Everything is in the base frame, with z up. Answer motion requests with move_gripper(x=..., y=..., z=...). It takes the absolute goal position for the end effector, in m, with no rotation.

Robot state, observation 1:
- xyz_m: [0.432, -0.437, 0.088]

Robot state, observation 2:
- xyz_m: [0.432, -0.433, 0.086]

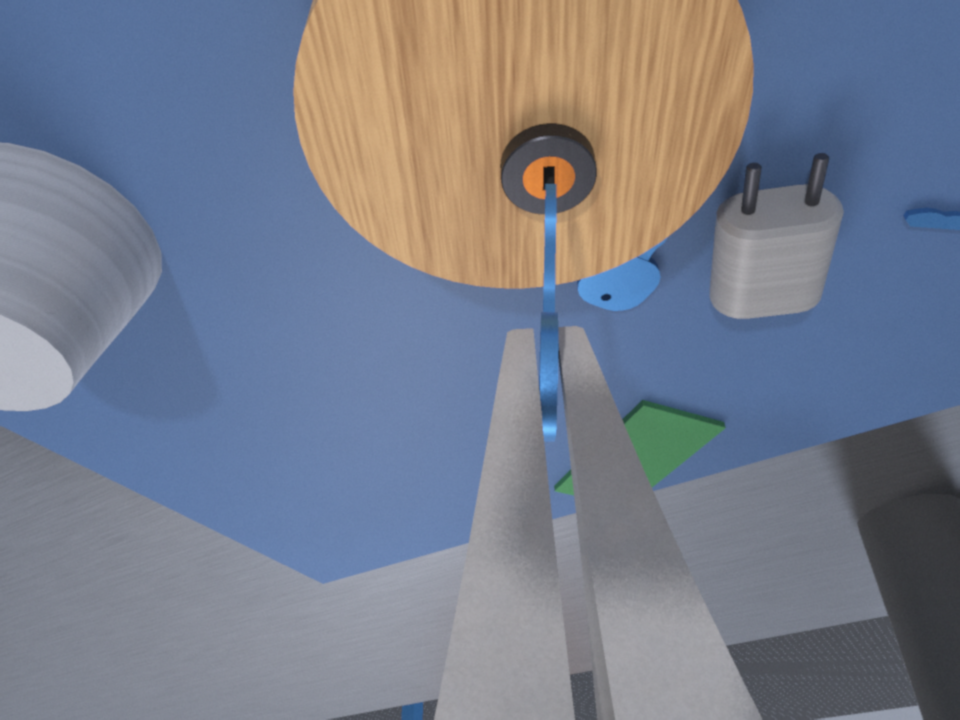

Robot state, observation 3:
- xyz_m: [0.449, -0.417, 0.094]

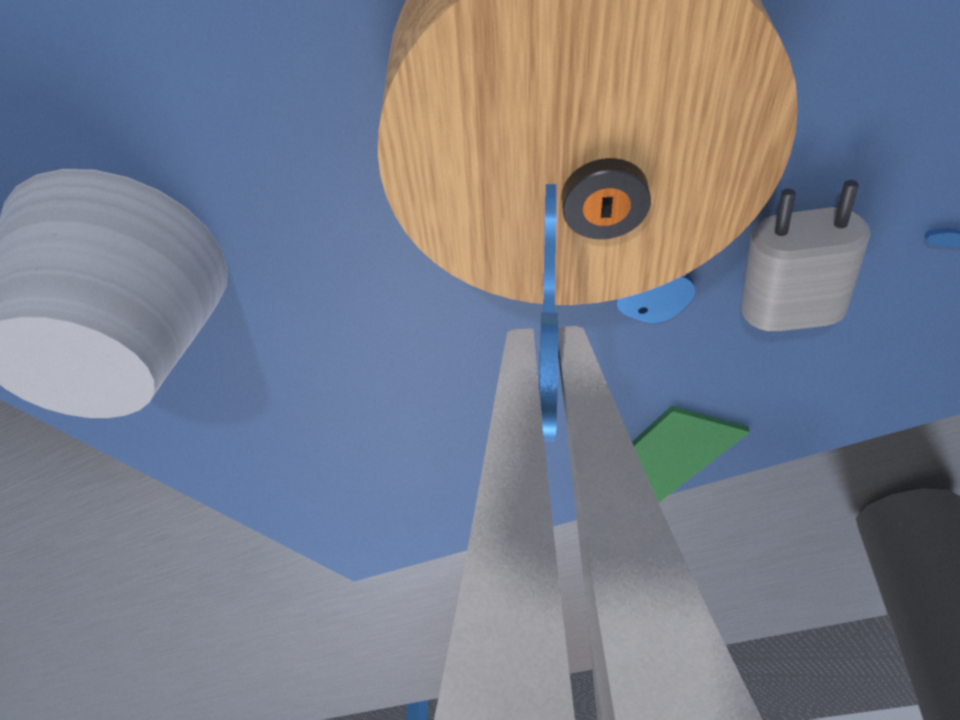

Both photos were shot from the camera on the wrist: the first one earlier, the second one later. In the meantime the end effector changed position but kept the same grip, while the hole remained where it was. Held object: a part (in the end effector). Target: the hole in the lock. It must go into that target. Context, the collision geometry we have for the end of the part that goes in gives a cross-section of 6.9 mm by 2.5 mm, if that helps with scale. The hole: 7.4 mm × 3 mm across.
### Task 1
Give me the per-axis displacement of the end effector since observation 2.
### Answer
[0.017, 0.016, 0.008]
